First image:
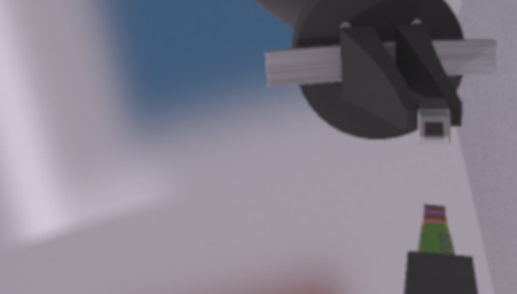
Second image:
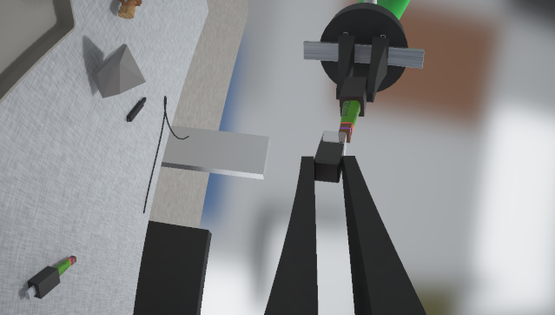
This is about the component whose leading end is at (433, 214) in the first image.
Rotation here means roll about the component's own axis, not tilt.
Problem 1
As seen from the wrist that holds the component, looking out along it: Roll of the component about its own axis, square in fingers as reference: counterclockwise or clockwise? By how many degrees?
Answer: 5° clockwise
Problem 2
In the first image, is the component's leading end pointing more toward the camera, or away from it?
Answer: Away
